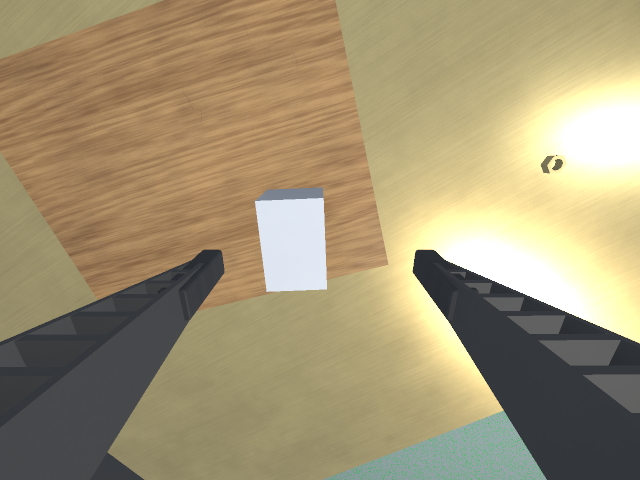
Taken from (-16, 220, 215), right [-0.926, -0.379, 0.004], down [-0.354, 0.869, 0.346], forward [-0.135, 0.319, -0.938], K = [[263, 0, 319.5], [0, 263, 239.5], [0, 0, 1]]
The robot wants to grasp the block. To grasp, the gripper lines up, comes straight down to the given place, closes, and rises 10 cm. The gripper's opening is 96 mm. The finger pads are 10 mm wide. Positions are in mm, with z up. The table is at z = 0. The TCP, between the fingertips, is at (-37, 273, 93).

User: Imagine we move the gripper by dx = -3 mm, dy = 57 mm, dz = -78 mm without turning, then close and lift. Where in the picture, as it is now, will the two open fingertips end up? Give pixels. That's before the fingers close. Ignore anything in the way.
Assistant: (240, 280) and (352, 280)

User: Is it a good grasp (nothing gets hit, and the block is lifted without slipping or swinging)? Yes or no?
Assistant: No

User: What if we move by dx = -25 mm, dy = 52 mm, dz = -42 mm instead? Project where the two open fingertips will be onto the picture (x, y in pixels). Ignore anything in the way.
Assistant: (257, 309) and (388, 309)

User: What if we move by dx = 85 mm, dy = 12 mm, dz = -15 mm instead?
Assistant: (70, 213) and (251, 213)

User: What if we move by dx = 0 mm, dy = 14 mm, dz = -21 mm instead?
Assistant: (229, 267) and (389, 266)

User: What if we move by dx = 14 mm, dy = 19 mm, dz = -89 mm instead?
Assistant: (237, 229) and (351, 229)
